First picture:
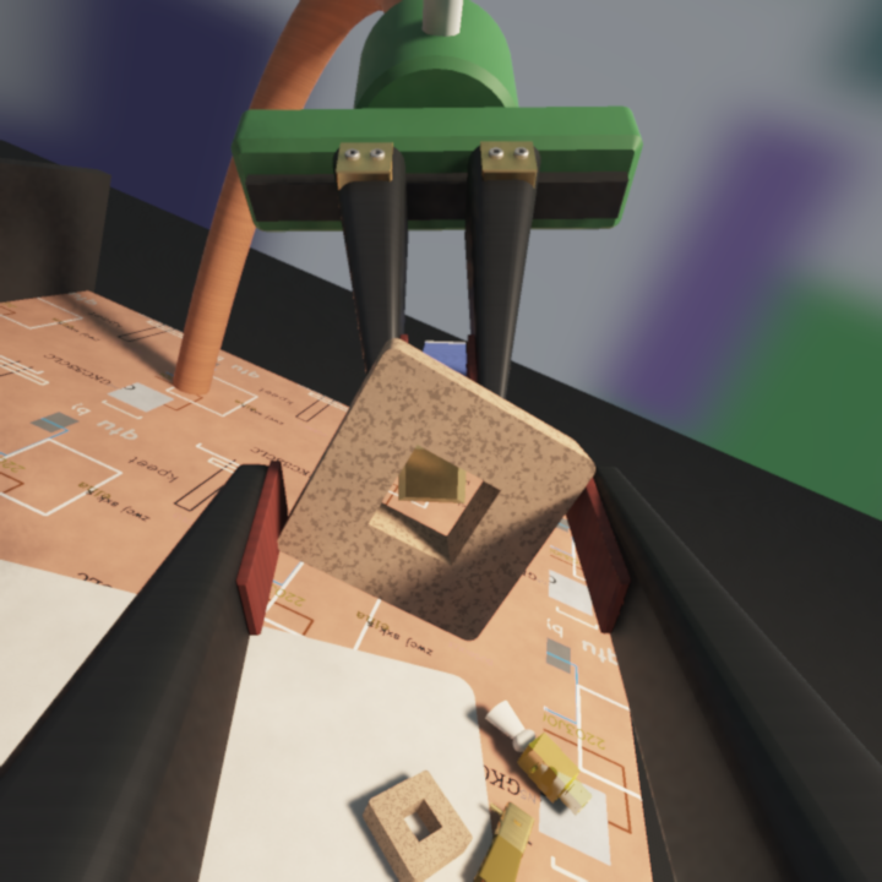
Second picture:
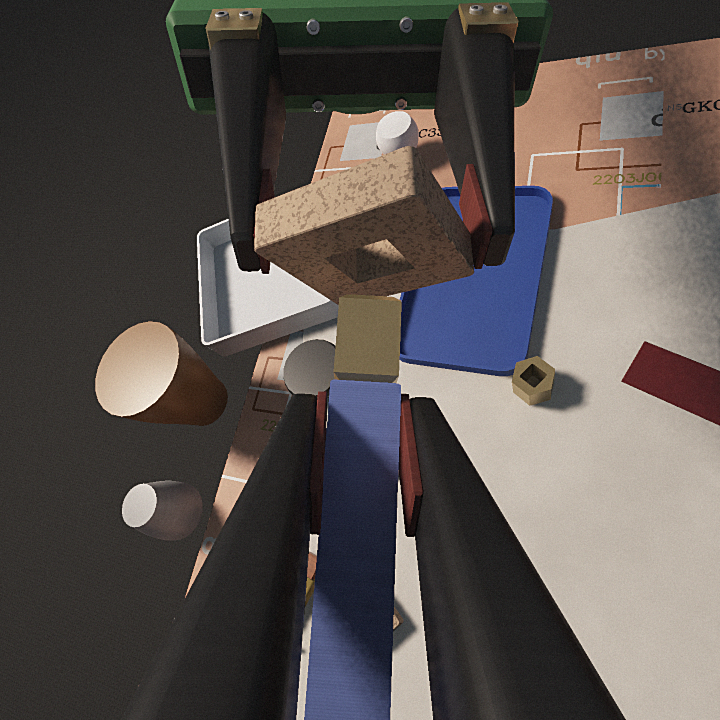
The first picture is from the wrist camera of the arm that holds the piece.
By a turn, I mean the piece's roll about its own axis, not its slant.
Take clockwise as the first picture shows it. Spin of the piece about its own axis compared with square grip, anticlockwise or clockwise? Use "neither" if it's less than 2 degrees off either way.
clockwise

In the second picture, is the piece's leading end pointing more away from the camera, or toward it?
toward
